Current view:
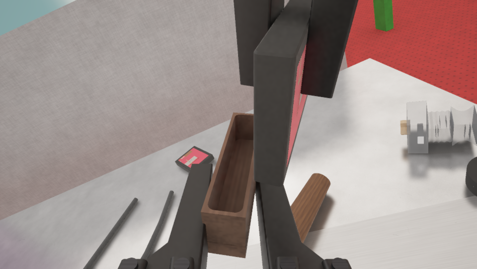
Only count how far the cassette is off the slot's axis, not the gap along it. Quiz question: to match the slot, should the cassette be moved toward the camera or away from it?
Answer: Toward it
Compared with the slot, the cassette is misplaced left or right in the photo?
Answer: Right
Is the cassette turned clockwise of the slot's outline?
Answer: Yes.
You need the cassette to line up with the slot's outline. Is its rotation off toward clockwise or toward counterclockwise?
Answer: It's off toward clockwise.
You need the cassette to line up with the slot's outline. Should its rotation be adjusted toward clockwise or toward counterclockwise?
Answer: It should be adjusted toward counterclockwise.
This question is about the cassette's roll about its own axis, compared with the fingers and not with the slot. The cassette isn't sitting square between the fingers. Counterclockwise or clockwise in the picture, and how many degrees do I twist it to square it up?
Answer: Clockwise, 2°
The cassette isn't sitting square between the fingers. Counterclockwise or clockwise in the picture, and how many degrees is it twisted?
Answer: Counterclockwise, 2°
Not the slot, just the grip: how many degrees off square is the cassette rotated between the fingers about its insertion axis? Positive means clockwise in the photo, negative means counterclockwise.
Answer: -2°
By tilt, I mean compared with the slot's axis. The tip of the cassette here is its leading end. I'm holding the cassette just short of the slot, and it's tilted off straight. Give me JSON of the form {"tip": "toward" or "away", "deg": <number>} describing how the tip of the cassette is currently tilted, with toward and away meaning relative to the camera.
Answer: {"tip": "away", "deg": 3}
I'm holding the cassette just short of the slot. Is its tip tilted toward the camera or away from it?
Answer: Away from the camera.
